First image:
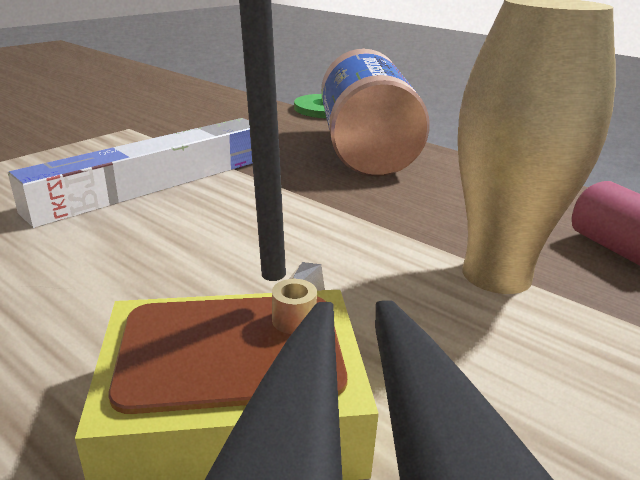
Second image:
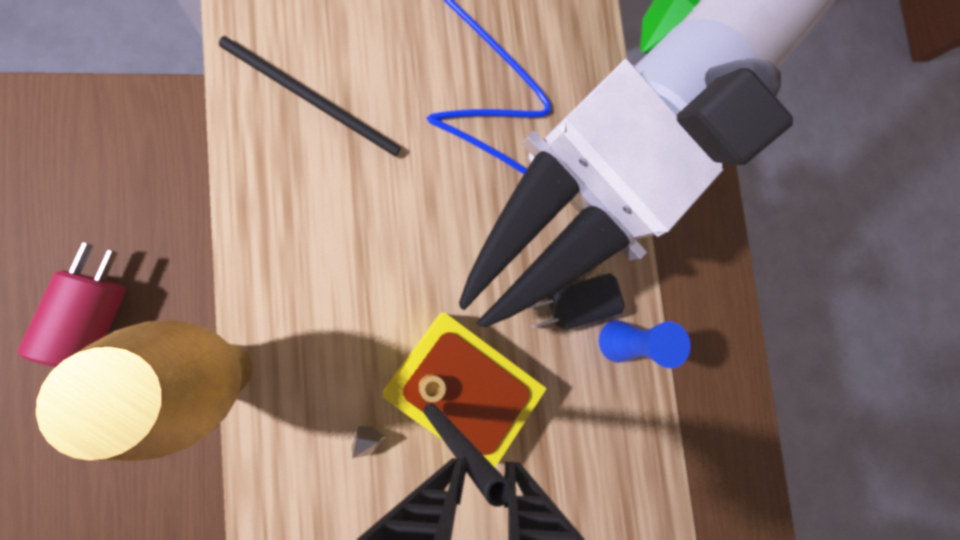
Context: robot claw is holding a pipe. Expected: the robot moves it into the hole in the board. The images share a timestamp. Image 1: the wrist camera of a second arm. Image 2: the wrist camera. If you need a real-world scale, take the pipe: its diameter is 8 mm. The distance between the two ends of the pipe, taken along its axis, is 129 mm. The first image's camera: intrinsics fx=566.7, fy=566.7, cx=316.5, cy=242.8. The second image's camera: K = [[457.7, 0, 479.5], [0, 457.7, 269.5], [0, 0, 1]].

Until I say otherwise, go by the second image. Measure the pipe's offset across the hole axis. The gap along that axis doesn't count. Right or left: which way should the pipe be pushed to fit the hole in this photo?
It should be pushed to the right.

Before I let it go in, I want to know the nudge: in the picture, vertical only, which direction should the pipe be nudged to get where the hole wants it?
Up

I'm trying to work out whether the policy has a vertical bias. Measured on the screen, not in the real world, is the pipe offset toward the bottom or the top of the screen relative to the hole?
Bottom

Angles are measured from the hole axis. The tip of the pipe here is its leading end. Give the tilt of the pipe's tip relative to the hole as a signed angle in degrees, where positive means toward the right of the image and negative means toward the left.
-4°

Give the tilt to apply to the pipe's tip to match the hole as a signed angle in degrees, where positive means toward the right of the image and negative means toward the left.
+4°
